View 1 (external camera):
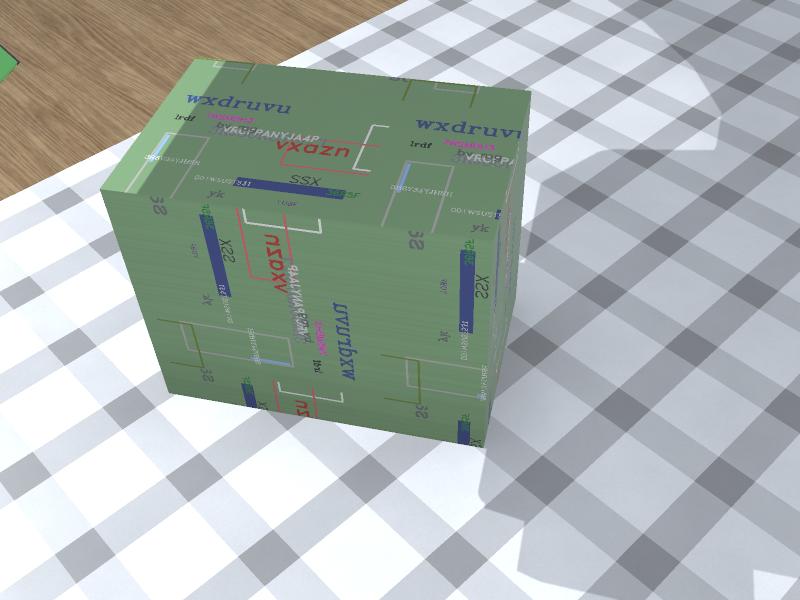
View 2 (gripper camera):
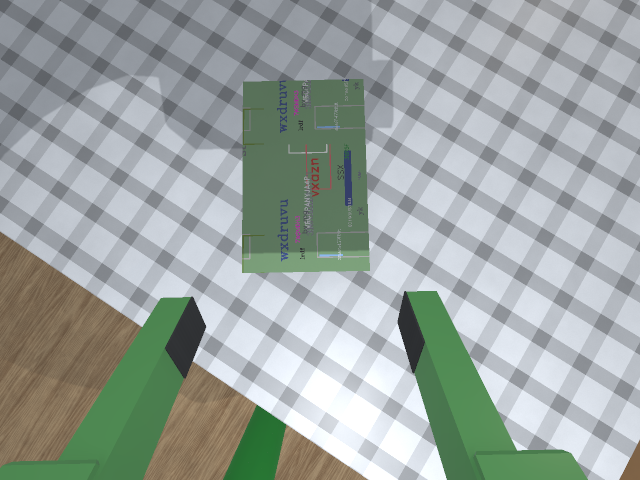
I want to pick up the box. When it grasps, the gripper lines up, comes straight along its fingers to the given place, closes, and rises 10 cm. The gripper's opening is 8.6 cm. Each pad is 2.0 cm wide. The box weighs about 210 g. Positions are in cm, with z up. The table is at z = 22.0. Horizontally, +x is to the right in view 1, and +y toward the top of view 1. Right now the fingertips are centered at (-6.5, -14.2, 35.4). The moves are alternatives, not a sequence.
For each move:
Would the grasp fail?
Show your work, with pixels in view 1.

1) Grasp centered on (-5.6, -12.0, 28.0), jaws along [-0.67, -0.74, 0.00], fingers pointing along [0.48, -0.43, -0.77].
Open fingertips: (73, 216) and (259, 106)
Their height above the table: 6.0 cm
Way in: clear.
The fingers overlap it by 0.3 cm from their tips.
They meet a corner or a slope.
That's too steep for friction to hold.
Answer: Yes.

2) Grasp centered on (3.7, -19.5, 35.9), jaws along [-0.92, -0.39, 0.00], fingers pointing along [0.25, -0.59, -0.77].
Open fingertips: (261, 117) and (578, 34)
Their height above the table: 13.9 cm
Way in: clear.
Between the pads: nothing. They close 5.8 cm to the side of it.
Answer: Yes.

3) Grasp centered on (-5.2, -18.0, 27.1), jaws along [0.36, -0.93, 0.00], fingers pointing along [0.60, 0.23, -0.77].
Open fingertips: (137, 212) and (185, 383)
Their height above the table: 5.1 cm
Way in: clear.
The fingers overlap it by 2.3 cm from their tips.
They meet a corner or a slope.
That's too steep for friction to hold.
Answer: Yes.
